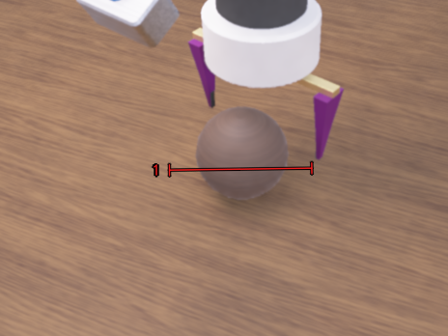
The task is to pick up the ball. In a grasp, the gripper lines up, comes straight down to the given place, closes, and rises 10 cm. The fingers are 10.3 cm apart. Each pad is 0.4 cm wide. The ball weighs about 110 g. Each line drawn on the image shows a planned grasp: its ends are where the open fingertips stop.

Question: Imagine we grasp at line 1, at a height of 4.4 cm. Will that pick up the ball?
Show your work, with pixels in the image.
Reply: Open fingertips: (169, 170) and (311, 168)
Way in: clear.
The fingers overlap it by 1.4 cm from their tips.
They meet a corner or a slope.
That's too steep for friction to hold.
Answer: No
